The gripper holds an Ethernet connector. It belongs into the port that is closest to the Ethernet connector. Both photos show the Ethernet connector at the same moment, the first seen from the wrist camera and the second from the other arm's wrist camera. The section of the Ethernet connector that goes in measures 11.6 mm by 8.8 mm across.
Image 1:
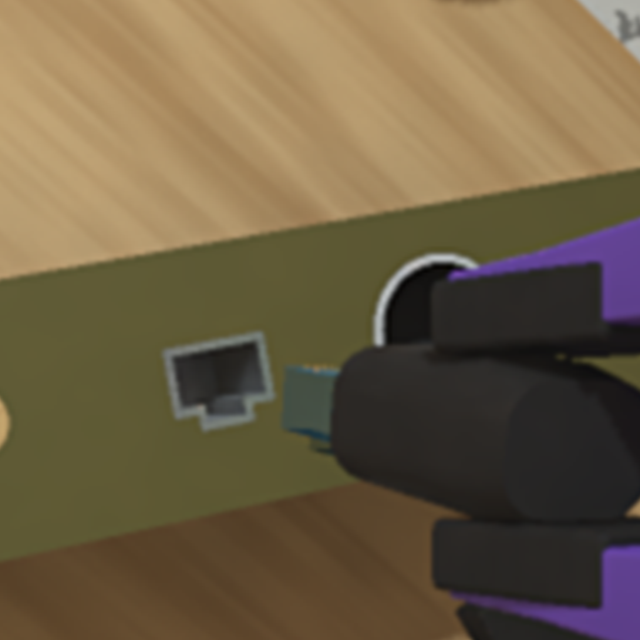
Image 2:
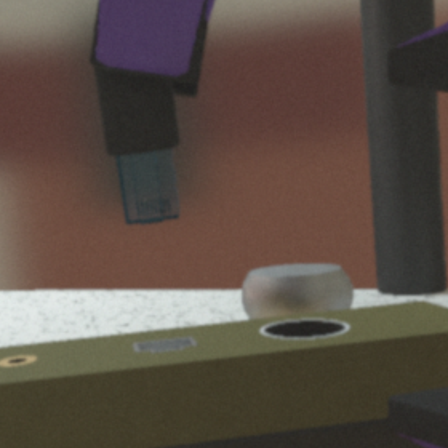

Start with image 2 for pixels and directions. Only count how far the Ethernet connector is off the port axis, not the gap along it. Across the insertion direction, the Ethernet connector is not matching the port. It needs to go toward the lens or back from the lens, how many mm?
Back from the lens, 3.9 mm.

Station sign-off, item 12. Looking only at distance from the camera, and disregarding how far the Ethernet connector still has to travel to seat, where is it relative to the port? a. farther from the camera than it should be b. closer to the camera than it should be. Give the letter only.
b

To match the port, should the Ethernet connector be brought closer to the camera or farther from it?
Farther

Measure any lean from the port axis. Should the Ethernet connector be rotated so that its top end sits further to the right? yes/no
yes

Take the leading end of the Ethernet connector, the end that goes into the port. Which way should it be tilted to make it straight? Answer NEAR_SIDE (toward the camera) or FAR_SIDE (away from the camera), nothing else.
NEAR_SIDE
